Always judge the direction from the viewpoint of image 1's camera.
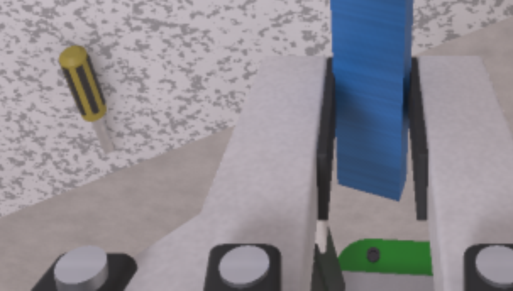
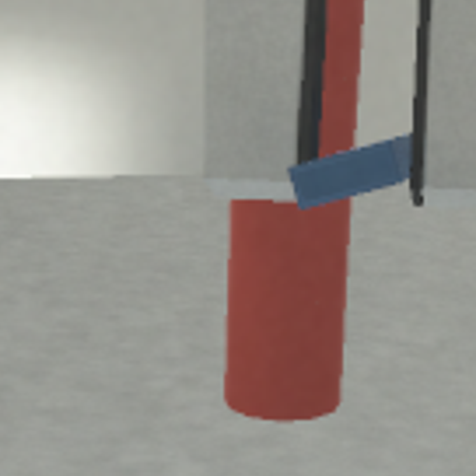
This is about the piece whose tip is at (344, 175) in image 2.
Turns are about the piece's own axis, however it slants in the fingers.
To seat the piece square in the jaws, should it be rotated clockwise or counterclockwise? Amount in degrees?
Counterclockwise, 18 deg
